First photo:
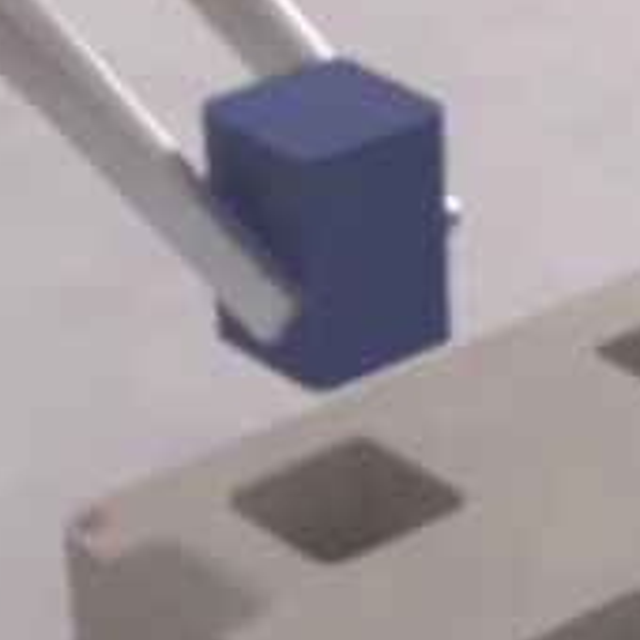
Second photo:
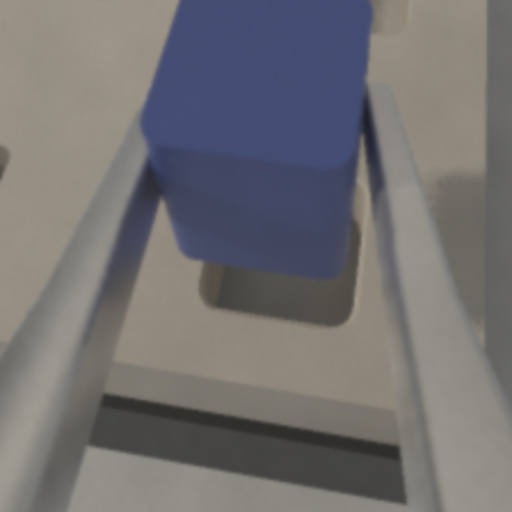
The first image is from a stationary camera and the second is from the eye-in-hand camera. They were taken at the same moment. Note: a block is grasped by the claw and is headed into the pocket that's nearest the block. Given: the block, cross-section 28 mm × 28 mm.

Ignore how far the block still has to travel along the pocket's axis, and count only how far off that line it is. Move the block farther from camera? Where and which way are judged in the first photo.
No
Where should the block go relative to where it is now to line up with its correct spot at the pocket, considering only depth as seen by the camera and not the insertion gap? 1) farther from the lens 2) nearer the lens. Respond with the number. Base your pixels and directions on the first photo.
2
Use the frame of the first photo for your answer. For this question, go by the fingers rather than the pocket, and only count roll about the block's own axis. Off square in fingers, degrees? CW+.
+9°
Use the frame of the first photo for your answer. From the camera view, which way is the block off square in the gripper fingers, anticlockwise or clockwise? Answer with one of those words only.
clockwise
